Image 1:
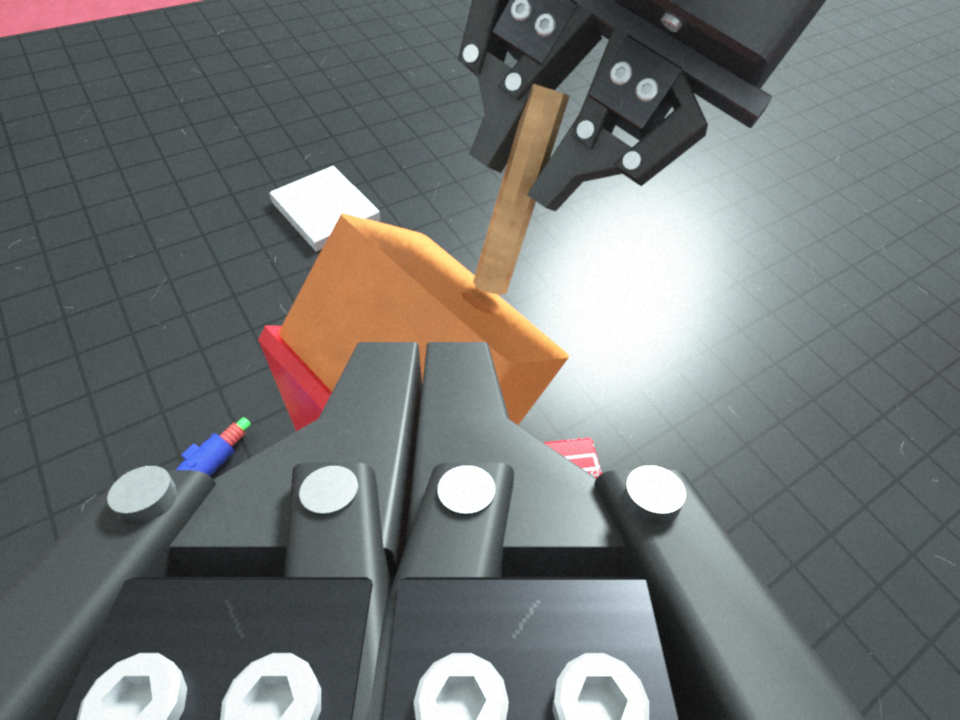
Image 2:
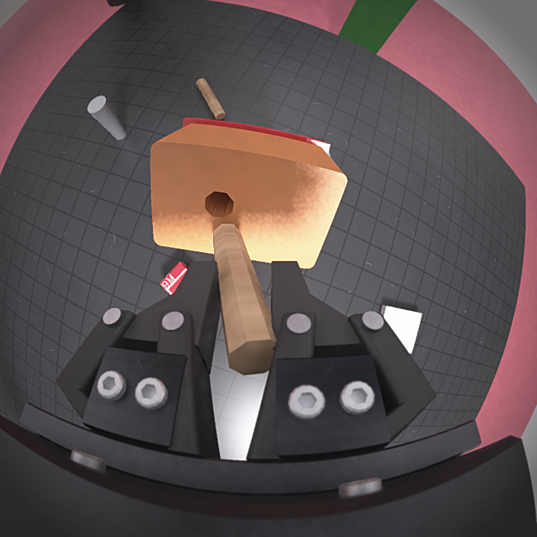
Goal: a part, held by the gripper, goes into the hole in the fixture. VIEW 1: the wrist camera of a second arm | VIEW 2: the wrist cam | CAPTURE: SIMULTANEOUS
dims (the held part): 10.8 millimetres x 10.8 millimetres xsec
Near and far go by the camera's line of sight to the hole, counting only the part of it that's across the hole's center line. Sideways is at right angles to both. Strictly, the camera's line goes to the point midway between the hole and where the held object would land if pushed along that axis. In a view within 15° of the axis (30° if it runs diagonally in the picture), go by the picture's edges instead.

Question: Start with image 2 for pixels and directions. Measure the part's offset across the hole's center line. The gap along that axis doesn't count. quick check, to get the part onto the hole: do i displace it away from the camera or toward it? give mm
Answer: toward the camera, 10.8 mm
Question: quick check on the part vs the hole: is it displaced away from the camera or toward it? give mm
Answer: away from the camera, 10.8 mm
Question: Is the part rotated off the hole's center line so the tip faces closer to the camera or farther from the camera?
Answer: Farther
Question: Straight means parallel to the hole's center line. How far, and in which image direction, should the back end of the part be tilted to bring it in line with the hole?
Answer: 9° to the left
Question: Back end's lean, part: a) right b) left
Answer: a
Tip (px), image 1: (489, 287)
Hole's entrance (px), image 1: (476, 303)
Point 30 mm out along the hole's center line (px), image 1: (532, 219)
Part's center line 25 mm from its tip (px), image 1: (512, 212)
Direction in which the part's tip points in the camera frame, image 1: [-0.27, 0.86, 0.43]
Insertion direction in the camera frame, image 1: [-0.53, 0.78, 0.33]
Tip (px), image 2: (226, 236)
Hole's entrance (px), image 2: (218, 204)
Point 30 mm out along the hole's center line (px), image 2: (201, 252)
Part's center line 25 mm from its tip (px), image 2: (233, 267)
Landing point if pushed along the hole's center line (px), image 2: (227, 231)
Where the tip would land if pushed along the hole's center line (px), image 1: (484, 295)
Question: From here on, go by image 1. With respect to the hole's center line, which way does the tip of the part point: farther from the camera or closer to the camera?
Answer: Farther
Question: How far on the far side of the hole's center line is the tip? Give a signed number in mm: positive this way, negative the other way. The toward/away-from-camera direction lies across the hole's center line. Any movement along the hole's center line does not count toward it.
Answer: 12.6
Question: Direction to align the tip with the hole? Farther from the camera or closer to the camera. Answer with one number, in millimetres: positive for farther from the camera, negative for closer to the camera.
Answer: -12.6
